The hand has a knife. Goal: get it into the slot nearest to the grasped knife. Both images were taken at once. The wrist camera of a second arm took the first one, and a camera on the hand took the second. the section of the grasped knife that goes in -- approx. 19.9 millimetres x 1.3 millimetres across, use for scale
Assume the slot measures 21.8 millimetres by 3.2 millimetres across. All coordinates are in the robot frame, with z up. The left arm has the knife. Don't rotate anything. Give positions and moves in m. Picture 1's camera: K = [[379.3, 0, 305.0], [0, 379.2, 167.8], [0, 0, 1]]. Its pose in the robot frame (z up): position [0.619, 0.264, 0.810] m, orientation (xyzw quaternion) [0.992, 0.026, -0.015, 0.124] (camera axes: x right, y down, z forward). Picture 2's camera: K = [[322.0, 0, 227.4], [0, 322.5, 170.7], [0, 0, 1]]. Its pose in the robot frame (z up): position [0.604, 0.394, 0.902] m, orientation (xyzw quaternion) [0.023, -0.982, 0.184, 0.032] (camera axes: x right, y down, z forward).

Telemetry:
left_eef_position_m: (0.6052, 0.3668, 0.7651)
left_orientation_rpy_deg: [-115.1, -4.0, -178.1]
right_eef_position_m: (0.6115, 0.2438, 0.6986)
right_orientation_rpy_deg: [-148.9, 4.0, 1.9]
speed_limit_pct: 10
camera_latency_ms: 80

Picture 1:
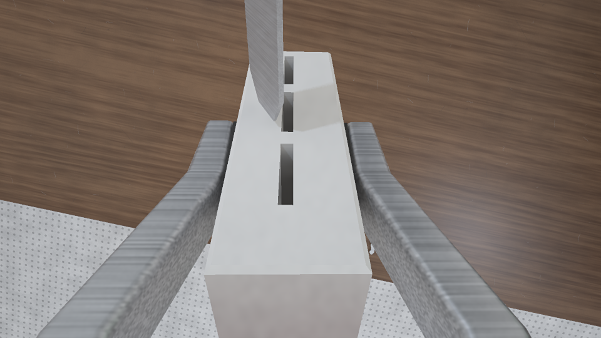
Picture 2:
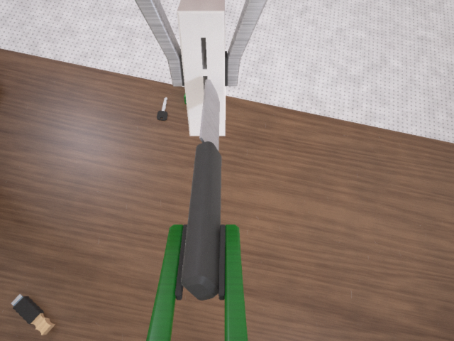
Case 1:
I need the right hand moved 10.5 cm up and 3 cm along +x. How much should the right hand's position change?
(0.0300, 0.0000, 0.1050)
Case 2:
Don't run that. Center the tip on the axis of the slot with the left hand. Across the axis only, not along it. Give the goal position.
(0.6104, 0.3688, 0.7609)
